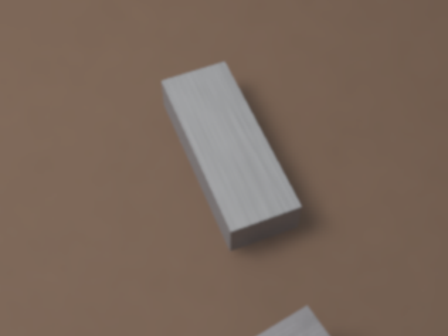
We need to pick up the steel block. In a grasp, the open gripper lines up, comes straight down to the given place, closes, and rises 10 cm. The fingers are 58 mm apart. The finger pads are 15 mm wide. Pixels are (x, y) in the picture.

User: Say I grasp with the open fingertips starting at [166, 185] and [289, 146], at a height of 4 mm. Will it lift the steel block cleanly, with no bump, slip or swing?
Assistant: Yes.
